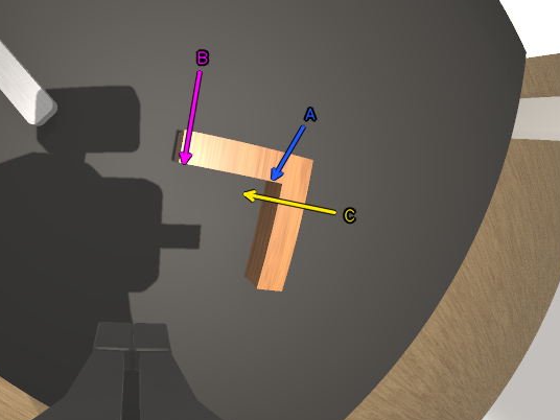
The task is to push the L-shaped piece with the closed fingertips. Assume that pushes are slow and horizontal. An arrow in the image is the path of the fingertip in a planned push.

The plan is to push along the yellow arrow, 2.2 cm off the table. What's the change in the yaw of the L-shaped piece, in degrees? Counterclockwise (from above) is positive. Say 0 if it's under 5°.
0

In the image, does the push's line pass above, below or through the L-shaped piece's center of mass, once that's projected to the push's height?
Through it

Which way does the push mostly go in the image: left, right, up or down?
left

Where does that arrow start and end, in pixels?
From [334, 212] to [245, 194]
